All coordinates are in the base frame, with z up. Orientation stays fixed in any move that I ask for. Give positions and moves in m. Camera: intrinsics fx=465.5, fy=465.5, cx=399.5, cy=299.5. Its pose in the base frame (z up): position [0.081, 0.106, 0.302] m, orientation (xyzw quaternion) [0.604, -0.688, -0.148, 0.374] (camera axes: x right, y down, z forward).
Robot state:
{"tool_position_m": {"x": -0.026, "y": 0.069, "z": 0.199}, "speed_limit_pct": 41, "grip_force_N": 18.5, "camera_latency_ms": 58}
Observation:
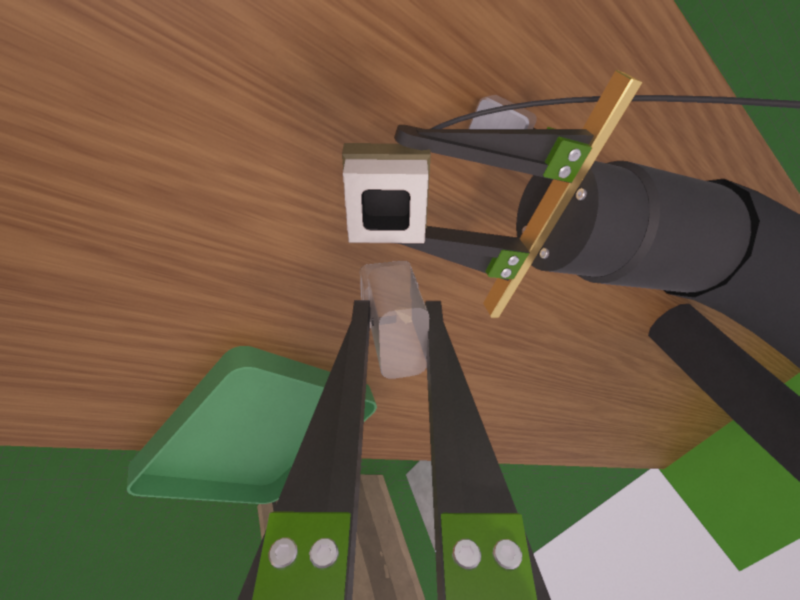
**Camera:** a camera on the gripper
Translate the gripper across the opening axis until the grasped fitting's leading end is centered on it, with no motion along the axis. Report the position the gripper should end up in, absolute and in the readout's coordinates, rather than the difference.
{"x": -0.017, "y": 0.069, "z": 0.199}
